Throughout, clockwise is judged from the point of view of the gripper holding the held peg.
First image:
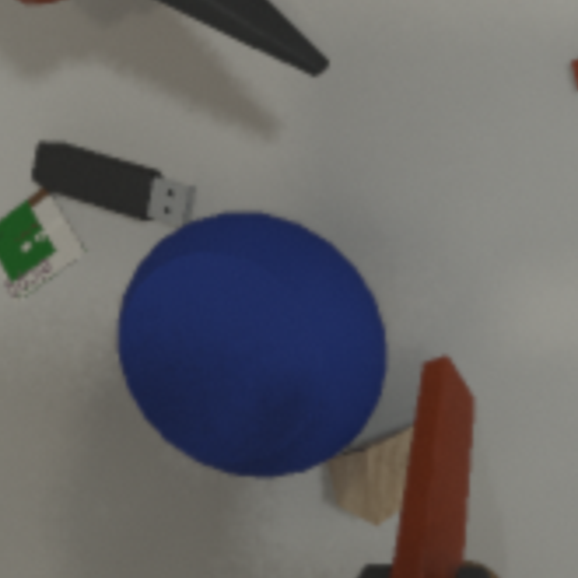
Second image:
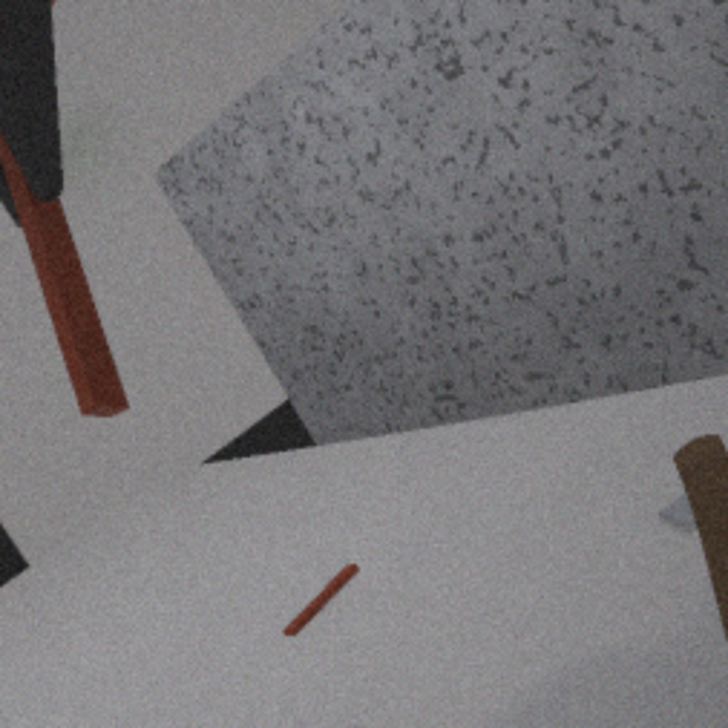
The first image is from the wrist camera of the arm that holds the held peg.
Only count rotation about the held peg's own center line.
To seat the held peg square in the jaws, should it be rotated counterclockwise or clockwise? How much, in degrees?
Clockwise, 25°

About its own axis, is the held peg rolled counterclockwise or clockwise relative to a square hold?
Counterclockwise
